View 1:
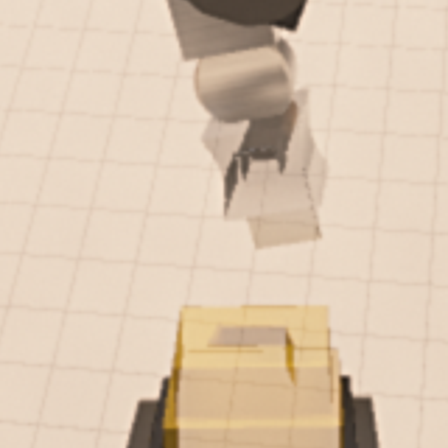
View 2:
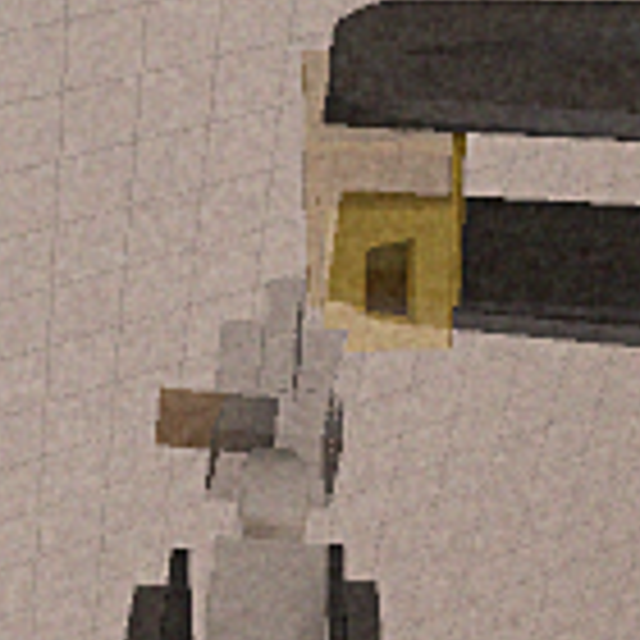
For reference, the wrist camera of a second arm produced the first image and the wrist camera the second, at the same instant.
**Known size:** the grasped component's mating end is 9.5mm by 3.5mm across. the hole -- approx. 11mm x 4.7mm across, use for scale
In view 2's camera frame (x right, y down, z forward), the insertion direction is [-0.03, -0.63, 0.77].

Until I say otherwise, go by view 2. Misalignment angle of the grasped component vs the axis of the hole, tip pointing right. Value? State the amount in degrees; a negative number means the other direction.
+3
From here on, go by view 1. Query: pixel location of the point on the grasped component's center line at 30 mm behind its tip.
(236, 38)
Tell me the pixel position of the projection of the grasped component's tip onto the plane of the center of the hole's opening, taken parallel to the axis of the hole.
(291, 288)
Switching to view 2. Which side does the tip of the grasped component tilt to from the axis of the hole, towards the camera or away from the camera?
Towards
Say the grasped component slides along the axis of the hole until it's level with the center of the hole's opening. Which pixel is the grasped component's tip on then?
(283, 247)
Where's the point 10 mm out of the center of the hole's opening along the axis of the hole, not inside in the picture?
(390, 348)
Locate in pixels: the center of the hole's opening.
(387, 282)
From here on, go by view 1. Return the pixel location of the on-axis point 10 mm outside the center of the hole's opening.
(251, 269)
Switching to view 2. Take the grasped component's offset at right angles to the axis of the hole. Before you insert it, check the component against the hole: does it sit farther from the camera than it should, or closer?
Closer
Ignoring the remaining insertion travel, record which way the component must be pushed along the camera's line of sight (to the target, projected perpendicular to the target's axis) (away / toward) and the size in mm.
Away, 5 mm
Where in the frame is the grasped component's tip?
(283, 301)
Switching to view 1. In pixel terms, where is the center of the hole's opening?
(253, 333)
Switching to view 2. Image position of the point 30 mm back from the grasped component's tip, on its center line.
(265, 572)
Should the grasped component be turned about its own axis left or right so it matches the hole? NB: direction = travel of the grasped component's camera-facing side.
Left
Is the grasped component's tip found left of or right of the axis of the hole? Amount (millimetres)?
Left, 11 mm
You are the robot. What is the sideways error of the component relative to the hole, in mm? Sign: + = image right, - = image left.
-11 mm
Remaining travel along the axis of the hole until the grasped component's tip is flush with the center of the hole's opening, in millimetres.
8 mm
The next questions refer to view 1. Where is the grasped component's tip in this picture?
(290, 238)
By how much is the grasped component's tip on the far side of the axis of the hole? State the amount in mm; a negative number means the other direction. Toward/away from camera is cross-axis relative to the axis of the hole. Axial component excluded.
+11
